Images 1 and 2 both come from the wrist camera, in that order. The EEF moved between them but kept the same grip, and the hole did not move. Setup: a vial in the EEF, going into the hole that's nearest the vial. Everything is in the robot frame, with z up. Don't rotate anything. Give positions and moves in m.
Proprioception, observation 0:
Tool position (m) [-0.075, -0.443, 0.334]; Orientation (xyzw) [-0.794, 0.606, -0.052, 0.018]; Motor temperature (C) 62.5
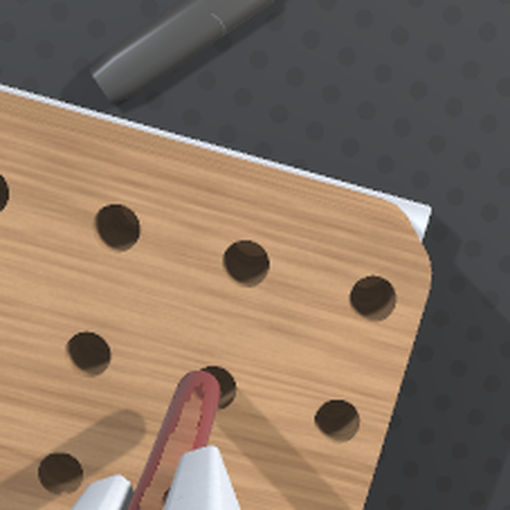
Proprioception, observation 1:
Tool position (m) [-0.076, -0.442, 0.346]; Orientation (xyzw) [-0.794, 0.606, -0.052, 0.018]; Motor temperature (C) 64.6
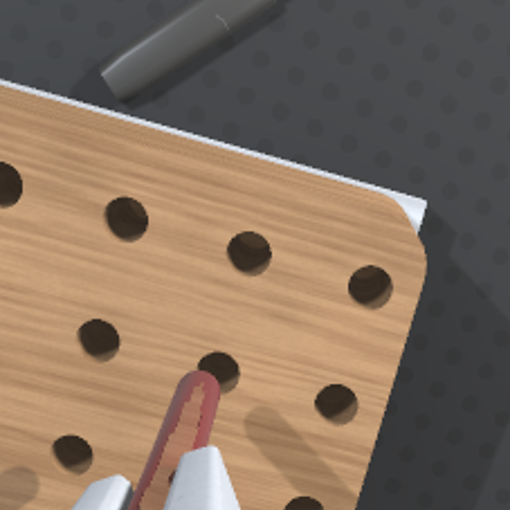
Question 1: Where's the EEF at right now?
[-0.076, -0.442, 0.346]
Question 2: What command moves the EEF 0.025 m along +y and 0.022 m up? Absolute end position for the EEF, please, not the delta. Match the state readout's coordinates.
[-0.076, -0.417, 0.368]
